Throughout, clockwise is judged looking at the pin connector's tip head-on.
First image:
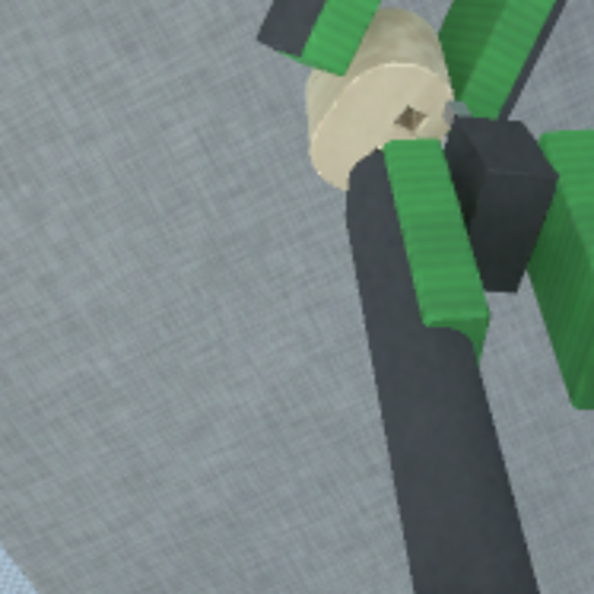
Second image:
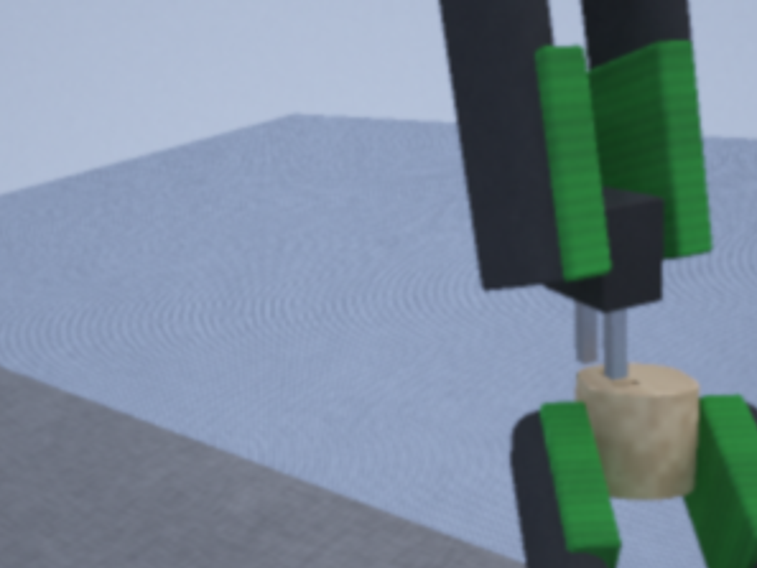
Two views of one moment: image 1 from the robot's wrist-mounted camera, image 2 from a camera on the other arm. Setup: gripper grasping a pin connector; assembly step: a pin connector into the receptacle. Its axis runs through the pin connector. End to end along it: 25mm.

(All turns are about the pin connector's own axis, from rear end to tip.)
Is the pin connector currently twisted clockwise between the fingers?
no
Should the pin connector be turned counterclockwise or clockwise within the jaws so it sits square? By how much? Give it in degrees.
clockwise, 12°
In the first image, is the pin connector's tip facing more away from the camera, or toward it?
away
